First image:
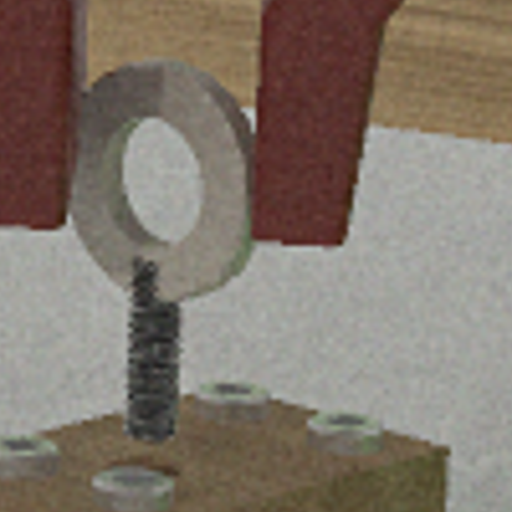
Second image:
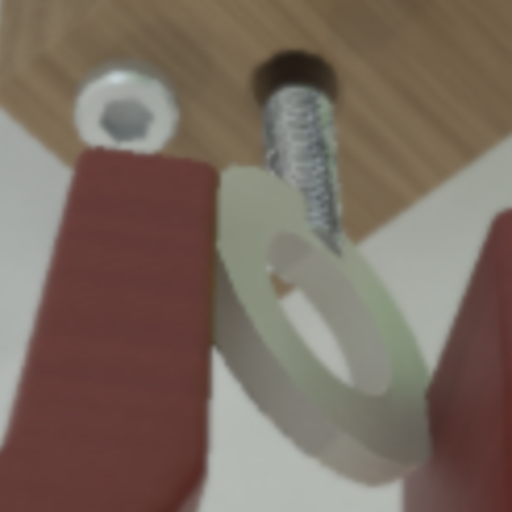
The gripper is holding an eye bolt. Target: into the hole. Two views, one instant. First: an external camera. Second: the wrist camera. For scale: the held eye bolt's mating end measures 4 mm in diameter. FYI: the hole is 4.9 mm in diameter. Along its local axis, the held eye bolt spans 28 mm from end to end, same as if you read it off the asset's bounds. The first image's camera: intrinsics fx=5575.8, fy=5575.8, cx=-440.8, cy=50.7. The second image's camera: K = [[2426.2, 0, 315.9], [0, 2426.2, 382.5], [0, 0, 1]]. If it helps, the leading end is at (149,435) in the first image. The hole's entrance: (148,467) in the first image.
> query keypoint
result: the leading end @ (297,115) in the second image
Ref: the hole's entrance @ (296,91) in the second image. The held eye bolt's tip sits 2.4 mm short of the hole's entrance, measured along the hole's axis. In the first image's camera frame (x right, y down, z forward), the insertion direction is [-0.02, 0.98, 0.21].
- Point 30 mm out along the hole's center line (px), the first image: (167,61)
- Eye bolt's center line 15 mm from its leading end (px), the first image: (159,233)
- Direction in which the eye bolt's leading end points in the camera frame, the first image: [-0.02, 0.98, 0.21]
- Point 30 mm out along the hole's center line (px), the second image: (318,440)
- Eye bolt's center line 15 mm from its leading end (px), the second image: (307,278)
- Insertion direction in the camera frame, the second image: [-0.04, -0.63, 0.77]
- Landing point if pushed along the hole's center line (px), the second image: (296,91)
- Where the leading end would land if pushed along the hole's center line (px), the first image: (148,467)

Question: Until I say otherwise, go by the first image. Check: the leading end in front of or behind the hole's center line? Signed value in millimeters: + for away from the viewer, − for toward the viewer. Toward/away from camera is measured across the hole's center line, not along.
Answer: 0.0
